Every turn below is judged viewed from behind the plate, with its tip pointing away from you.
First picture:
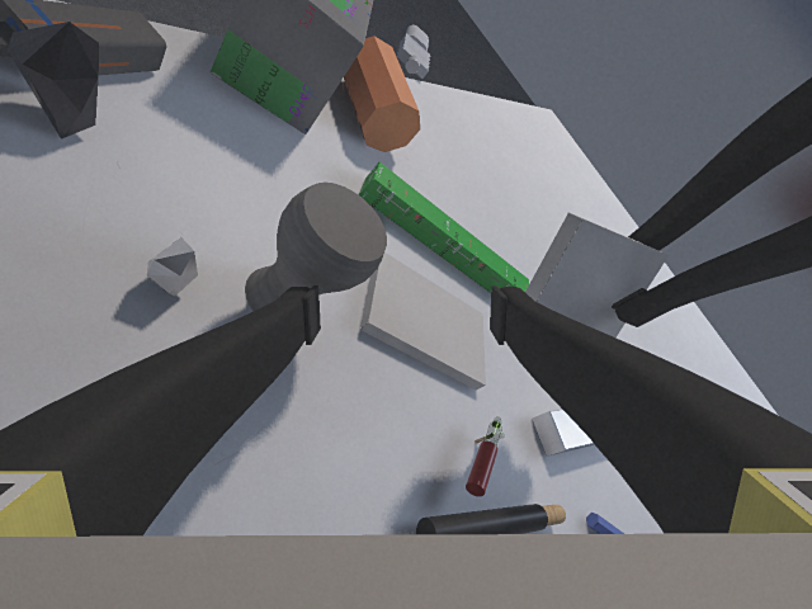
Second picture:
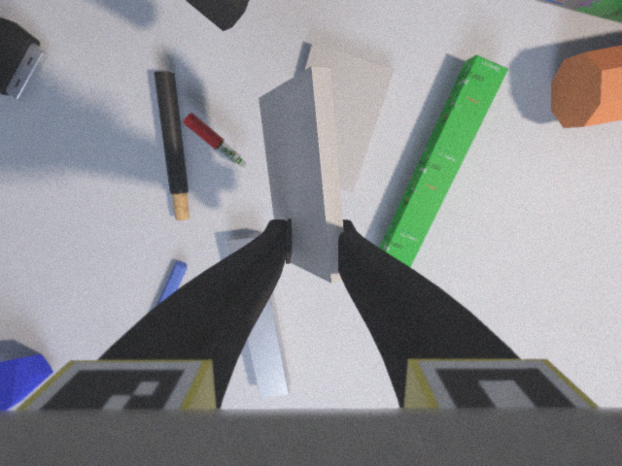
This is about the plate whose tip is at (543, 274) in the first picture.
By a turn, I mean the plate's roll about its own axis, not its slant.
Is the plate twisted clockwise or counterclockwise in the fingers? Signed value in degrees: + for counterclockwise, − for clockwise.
-29
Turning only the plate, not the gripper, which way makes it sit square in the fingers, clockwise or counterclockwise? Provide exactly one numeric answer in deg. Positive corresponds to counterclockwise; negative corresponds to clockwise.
29
